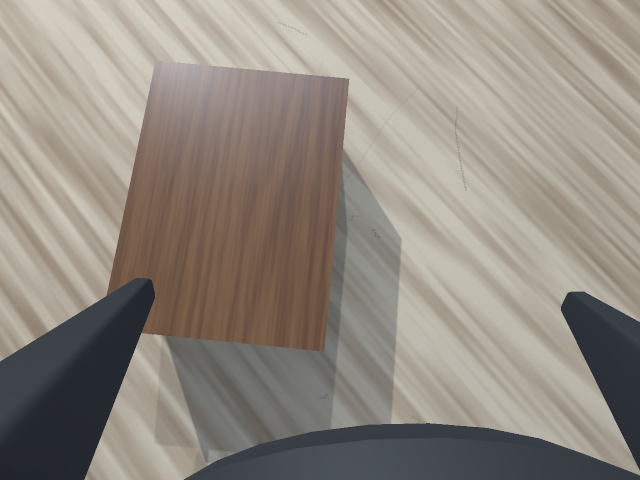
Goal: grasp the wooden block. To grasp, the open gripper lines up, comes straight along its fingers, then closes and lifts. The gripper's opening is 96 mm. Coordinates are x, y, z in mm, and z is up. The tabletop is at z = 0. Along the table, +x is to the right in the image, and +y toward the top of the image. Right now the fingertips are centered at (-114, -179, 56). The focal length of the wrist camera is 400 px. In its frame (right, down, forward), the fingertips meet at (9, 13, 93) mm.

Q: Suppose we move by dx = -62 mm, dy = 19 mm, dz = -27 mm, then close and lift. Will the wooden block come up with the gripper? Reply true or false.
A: false
